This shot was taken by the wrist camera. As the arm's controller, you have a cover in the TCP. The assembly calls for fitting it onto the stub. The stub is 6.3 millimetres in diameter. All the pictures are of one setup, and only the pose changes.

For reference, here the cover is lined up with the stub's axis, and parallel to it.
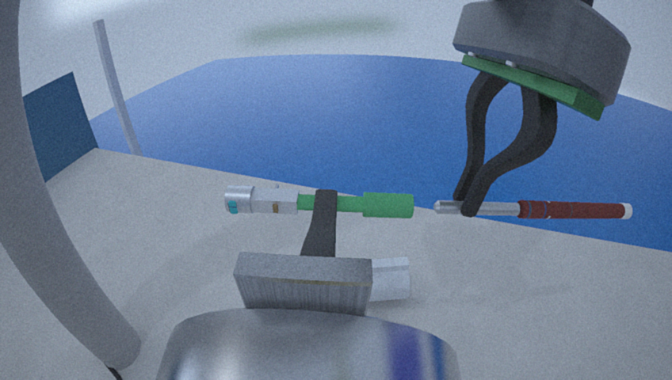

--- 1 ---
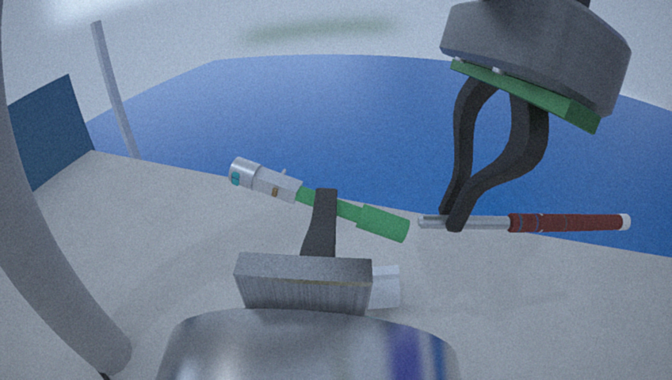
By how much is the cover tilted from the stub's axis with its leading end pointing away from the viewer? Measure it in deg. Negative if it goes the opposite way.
-1

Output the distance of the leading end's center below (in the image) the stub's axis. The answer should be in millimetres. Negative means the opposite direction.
+5

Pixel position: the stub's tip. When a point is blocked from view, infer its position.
[418, 221]

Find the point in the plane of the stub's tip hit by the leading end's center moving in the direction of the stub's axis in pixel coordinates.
[415, 231]

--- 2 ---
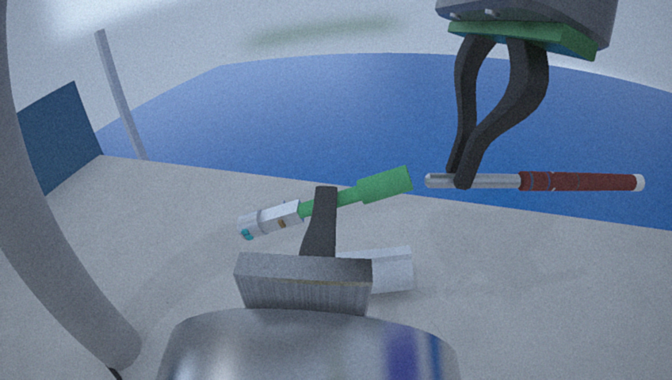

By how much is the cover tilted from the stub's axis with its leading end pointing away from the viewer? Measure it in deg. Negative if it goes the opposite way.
-13

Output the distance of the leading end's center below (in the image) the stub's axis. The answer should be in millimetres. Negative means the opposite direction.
-1

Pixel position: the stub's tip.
[425, 180]

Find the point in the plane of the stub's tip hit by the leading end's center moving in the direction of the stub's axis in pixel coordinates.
[424, 177]

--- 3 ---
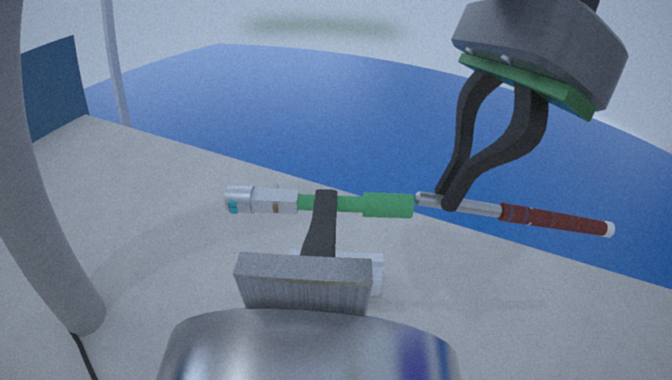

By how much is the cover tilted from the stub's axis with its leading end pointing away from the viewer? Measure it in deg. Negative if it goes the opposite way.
-3

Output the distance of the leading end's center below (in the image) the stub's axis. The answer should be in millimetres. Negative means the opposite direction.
+4

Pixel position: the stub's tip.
[414, 197]

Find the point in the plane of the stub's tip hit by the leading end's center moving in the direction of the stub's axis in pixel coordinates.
[413, 206]

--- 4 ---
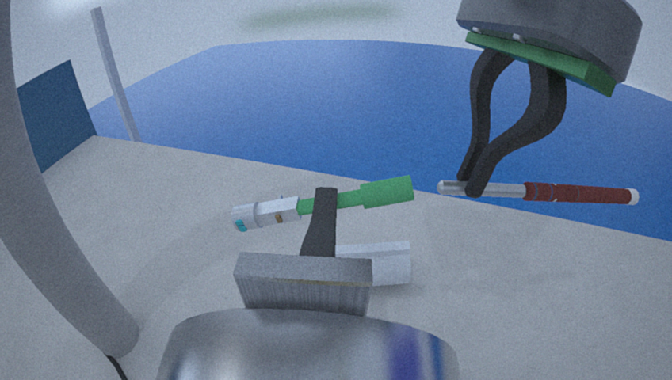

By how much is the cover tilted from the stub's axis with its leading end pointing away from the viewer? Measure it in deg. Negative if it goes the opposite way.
-11

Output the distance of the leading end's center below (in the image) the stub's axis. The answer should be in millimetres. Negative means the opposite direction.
+1

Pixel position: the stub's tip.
[438, 187]

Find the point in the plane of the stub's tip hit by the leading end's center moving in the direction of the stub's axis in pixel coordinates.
[439, 188]

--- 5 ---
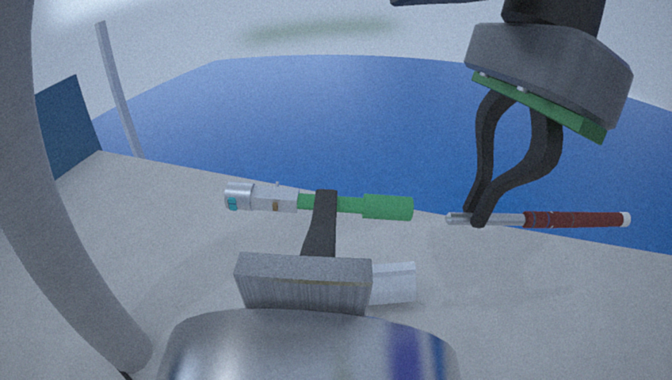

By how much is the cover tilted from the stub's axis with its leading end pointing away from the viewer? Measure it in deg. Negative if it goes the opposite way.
+1

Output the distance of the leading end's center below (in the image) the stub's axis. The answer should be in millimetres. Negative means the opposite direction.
-4

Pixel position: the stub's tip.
[446, 218]

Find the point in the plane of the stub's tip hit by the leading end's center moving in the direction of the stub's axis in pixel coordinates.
[451, 210]

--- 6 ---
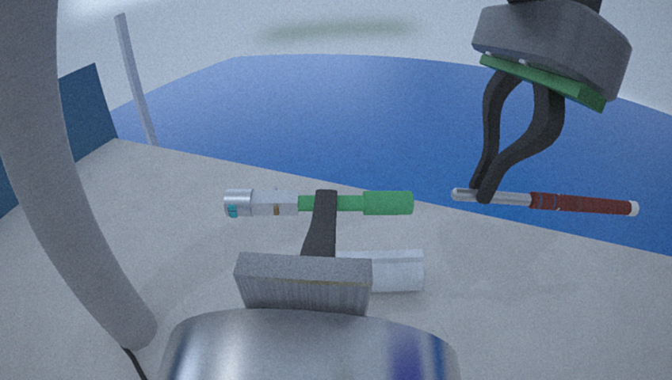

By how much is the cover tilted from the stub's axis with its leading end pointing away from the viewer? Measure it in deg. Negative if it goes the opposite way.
+6

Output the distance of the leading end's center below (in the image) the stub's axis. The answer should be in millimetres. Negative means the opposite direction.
+6

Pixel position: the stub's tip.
[452, 193]

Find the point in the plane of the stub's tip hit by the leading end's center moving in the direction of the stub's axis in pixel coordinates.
[455, 206]
